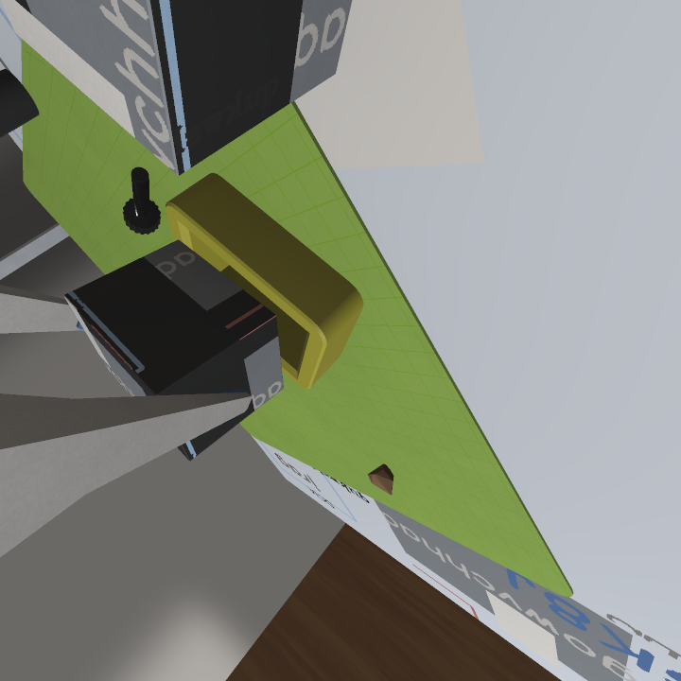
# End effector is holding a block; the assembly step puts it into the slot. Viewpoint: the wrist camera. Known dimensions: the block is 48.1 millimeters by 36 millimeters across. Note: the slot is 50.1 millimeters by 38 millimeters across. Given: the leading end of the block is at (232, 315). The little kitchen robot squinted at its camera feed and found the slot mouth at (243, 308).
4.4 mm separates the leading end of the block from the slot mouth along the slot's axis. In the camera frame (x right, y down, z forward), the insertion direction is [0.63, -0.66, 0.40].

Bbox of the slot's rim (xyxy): [182, 227, 304, 374]
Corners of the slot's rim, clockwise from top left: (182, 227), (304, 331), (293, 374), (197, 290)
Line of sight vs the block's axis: 70 degrees
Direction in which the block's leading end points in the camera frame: [0.69, -0.54, 0.48]
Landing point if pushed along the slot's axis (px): (242, 307)

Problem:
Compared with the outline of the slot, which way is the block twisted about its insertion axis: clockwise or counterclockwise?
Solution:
It's twisted counterclockwise.

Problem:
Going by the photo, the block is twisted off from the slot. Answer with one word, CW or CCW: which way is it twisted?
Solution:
CCW

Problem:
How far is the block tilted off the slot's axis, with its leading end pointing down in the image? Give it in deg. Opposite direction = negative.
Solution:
8

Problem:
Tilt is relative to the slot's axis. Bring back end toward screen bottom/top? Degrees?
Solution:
Toward screen bottom, 8°

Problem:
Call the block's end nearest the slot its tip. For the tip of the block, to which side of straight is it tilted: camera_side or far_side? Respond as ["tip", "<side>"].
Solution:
["tip", "far_side"]

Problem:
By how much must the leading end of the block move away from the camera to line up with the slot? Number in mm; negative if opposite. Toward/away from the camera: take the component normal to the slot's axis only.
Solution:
0.0
